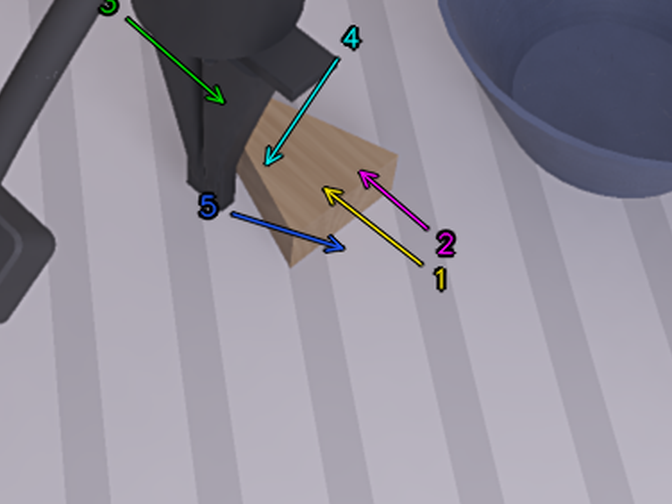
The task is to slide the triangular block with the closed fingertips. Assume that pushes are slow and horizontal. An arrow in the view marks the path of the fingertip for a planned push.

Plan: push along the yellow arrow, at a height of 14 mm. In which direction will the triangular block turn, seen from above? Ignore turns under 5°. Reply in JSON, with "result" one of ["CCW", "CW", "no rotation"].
{"result": "no rotation"}

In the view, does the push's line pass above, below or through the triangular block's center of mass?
Through it

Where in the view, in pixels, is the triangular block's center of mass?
(293, 167)

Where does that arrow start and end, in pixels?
From (421, 264) to (325, 189)
